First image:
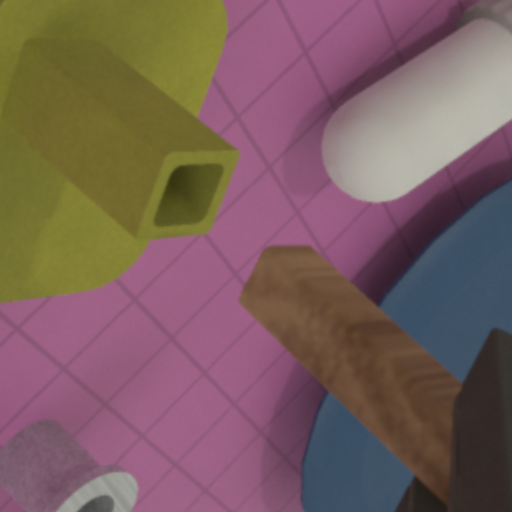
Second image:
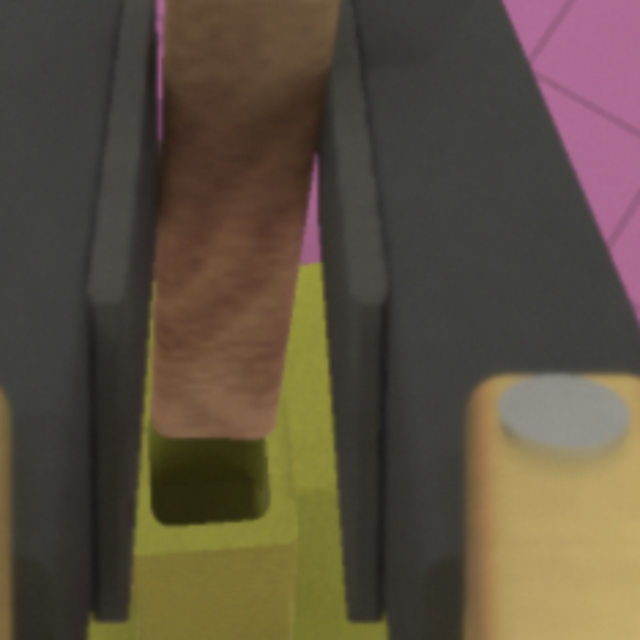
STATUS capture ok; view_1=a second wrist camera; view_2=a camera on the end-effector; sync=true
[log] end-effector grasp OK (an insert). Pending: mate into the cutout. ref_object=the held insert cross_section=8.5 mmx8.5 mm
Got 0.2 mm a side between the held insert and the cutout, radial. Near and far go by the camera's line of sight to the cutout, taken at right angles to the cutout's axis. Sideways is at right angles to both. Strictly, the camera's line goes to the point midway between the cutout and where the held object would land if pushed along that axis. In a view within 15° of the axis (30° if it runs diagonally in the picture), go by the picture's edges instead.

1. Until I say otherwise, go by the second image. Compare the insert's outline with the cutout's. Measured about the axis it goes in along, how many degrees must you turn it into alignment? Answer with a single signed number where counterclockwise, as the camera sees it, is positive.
+4 degrees
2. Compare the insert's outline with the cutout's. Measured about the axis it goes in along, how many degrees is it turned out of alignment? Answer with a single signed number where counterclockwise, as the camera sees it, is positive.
-4 degrees
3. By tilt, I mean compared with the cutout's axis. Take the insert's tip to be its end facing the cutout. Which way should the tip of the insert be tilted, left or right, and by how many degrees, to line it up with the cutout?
Right, 2 degrees
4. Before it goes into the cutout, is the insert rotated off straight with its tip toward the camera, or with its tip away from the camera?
It's rotated with its tip away from the camera.
